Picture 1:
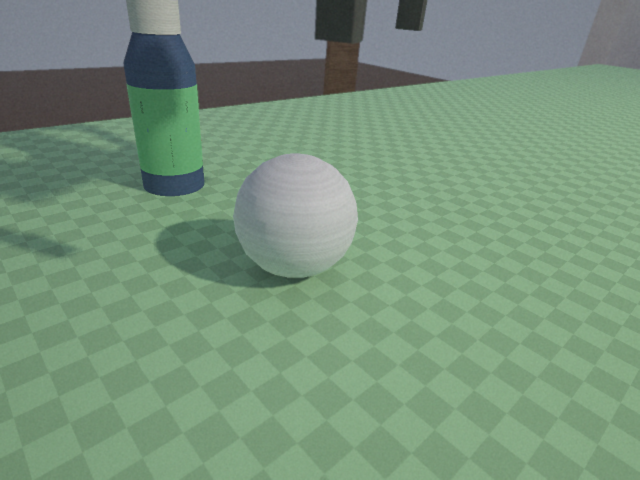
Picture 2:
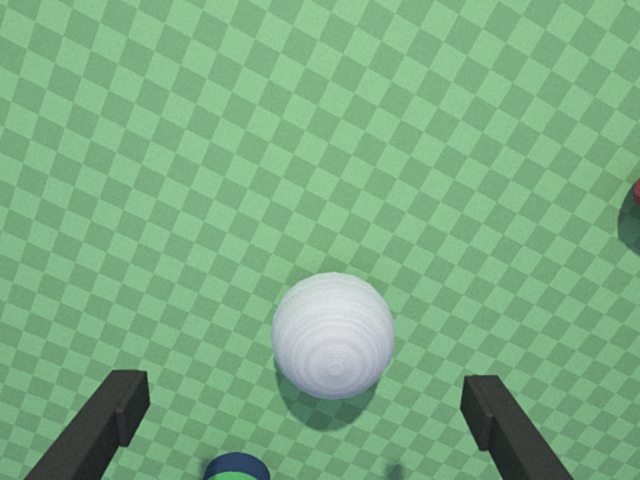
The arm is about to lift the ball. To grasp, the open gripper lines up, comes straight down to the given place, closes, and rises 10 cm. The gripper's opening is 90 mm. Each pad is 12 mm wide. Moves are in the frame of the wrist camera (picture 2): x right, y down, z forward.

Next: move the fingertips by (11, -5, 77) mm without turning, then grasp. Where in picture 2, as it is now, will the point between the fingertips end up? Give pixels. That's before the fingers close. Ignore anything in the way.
(334, 323)

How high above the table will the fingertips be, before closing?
36 mm

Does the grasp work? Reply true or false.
true
